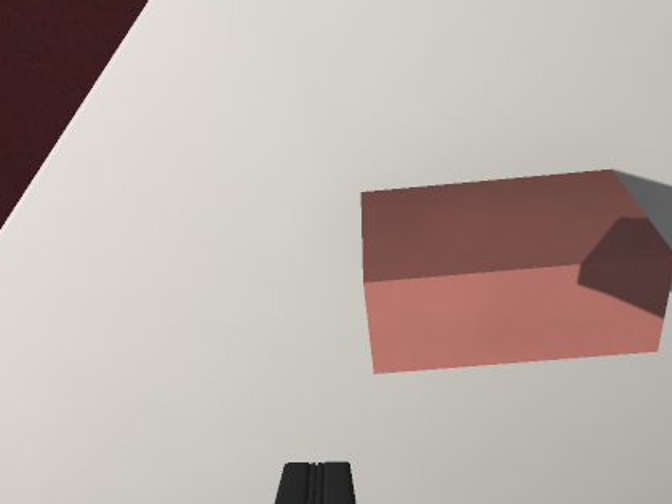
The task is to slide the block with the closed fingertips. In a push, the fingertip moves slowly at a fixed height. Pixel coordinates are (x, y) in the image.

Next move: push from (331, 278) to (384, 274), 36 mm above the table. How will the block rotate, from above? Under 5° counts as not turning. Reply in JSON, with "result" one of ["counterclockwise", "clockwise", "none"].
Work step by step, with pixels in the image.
In the image, it goes mostly right.
The center of mass is at (499, 266).
The push's line passes through the center of mass.
Pushing right, through the center of mass, slides it with almost no turn.
Answer: {"result": "none"}
